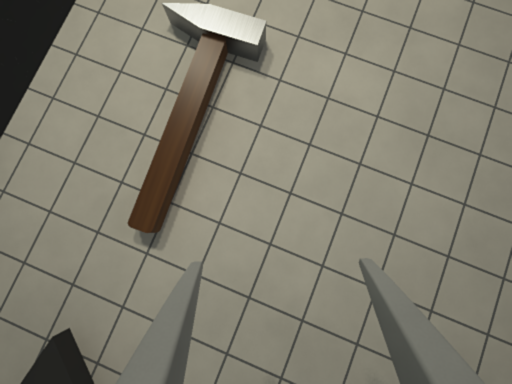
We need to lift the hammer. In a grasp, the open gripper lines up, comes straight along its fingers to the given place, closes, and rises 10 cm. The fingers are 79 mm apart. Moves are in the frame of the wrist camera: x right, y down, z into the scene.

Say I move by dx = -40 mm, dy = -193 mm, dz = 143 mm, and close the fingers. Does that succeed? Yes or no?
Yes

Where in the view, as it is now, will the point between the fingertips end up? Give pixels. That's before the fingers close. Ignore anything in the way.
(229, 41)

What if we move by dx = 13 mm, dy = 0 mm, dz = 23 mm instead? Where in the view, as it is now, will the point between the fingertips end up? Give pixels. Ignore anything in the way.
(298, 251)
